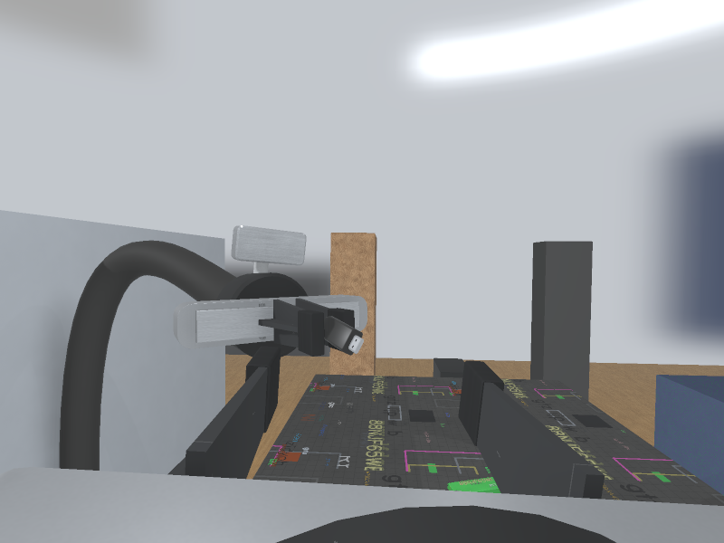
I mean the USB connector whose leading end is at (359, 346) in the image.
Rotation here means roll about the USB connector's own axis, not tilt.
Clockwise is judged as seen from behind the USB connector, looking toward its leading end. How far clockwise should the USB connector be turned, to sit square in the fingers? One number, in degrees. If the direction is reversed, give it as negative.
+29
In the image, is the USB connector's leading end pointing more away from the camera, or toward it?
Toward
